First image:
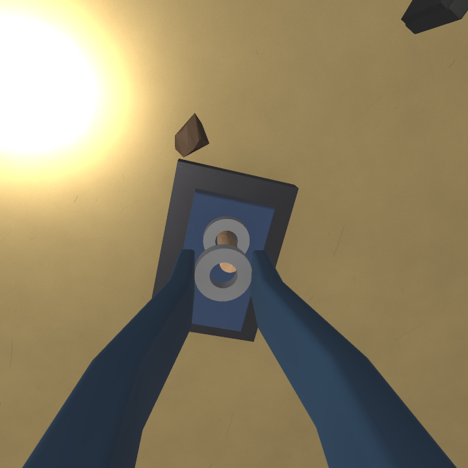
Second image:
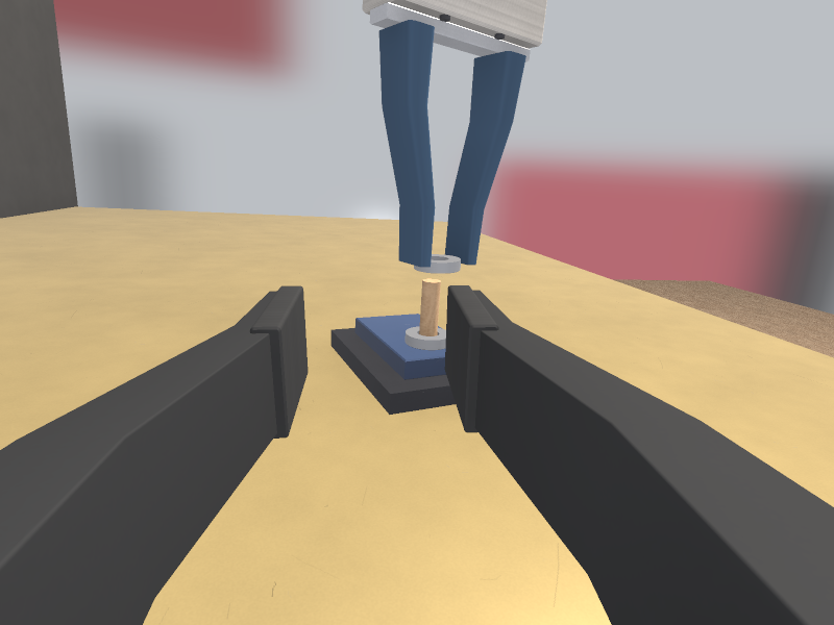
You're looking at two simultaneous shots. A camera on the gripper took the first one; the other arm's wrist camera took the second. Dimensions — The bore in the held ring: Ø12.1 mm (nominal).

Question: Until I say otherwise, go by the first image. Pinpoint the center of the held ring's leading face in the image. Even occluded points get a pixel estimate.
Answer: [222, 270]
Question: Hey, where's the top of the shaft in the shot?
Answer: [230, 262]
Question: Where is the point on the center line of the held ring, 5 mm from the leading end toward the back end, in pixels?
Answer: [223, 274]
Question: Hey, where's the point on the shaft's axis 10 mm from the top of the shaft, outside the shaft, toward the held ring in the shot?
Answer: [231, 271]
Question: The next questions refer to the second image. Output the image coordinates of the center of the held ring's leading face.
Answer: [436, 268]
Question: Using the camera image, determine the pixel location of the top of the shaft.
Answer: [431, 280]
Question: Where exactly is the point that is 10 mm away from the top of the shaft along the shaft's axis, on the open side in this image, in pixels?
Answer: [432, 262]
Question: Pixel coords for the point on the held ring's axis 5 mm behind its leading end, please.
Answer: [437, 259]
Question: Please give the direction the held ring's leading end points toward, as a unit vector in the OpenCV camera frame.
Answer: [-0.03, 0.96, 0.29]
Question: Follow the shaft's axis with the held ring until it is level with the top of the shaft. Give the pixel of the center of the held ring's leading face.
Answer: [436, 279]
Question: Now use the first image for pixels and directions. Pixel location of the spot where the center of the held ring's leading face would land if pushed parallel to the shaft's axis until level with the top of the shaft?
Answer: [221, 264]
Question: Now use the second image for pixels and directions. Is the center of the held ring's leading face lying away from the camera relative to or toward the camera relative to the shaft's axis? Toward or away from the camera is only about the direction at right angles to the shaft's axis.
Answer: away
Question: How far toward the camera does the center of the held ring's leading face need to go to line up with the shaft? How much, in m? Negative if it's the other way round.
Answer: 0.0032
